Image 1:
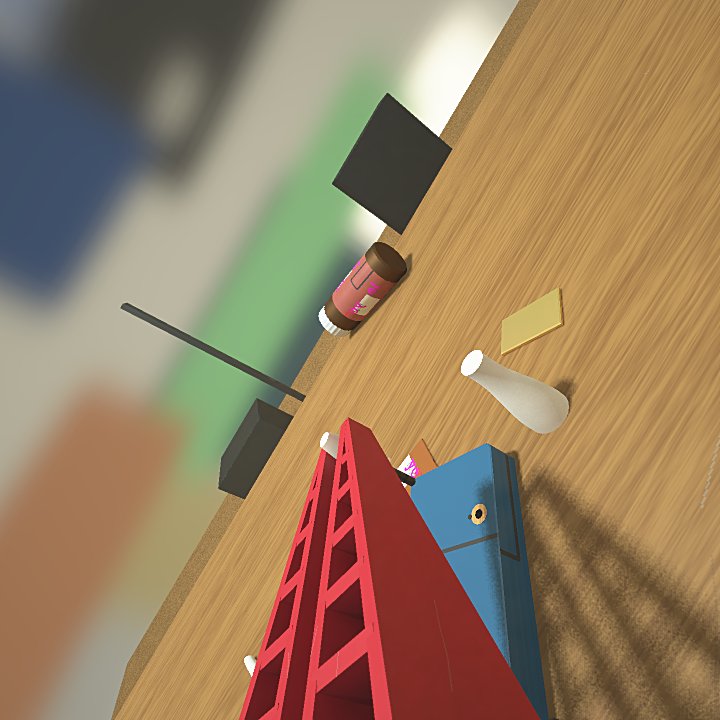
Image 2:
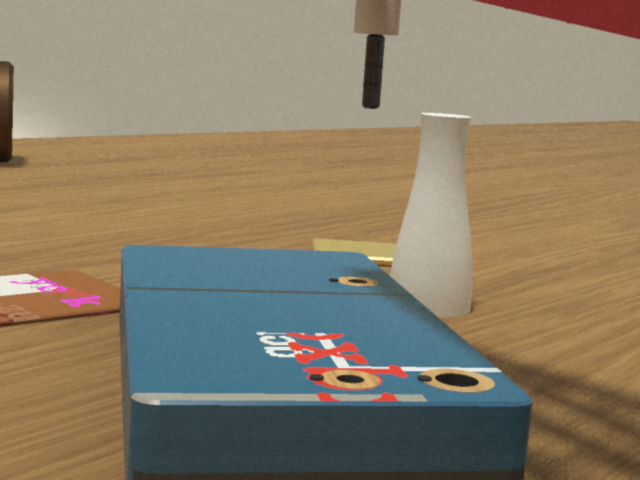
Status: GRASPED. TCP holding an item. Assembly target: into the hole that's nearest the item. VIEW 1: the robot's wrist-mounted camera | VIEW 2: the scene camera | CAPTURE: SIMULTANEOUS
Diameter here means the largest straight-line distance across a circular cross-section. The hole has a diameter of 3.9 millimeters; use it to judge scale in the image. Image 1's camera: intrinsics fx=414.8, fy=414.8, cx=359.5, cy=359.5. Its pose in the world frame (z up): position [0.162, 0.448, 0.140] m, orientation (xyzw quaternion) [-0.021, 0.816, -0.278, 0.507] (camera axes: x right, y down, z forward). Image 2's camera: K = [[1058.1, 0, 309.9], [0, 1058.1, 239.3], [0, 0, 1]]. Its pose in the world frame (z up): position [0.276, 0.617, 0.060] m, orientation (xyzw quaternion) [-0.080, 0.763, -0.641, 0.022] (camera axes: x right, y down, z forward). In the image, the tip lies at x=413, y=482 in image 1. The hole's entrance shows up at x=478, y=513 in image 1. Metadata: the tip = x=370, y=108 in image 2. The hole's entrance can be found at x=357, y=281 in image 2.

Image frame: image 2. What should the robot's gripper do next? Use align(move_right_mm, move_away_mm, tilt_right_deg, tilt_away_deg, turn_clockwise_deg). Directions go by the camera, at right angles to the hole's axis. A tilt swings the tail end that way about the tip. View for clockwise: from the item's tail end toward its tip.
align(0.1, 0.1, 0, 0, 0)
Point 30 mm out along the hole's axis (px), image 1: x=422, y=486
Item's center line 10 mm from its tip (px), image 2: x=374, y=55
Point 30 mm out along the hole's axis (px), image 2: x=369, y=129
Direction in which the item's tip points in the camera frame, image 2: [-0.06, 0.98, 0.18]
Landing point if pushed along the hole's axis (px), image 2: x=357, y=281
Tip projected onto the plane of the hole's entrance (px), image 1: x=478, y=514
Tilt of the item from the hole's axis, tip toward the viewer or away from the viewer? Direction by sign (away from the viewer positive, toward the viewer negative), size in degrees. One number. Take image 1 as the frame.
0
